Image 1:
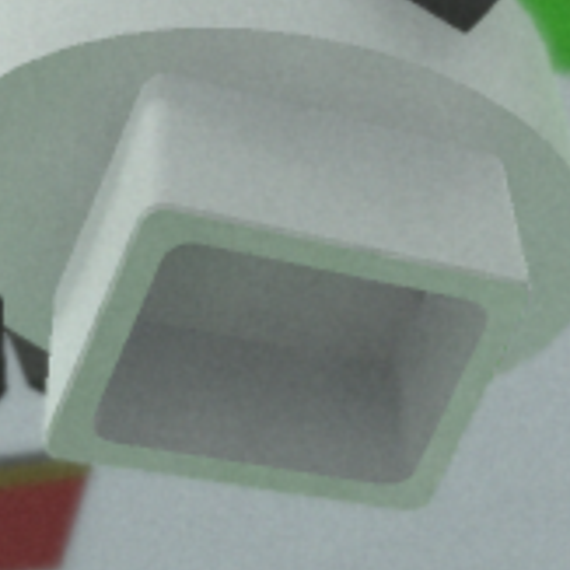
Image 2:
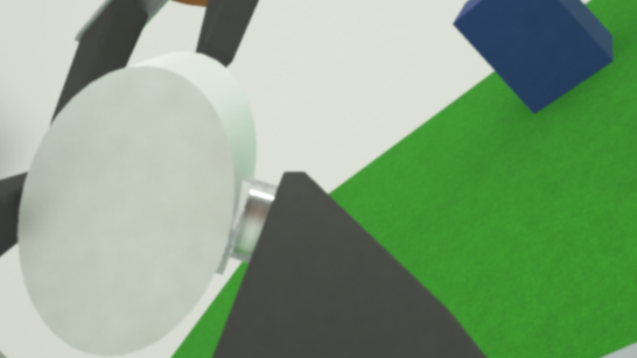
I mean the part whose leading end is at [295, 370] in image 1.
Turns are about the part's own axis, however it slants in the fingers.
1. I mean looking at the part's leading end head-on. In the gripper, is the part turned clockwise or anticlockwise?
Anticlockwise
